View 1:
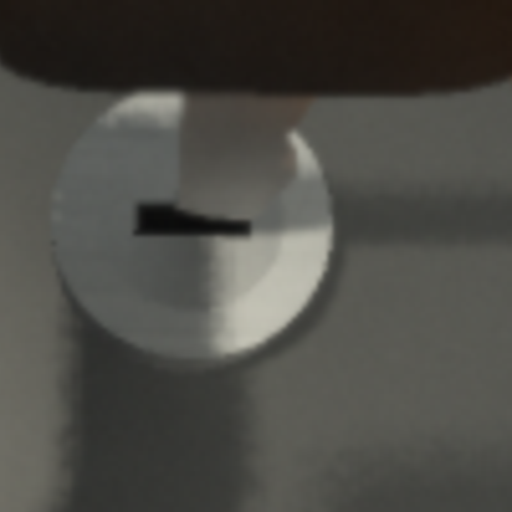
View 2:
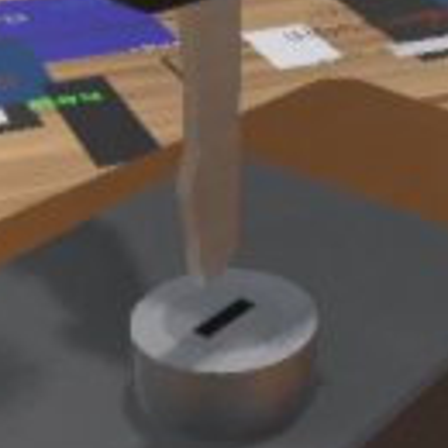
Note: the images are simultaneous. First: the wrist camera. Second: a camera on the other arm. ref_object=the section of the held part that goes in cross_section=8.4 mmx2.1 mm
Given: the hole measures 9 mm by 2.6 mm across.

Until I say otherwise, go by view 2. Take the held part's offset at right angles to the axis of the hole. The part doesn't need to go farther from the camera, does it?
Yes, it does.

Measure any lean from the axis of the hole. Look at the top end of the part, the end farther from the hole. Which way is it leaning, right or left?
Right

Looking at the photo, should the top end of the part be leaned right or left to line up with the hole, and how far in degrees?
Left, 3°

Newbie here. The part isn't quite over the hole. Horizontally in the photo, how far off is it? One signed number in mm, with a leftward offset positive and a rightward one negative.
+1.9 mm

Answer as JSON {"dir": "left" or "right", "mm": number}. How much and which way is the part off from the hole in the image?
{"dir": "left", "mm": 1.9}
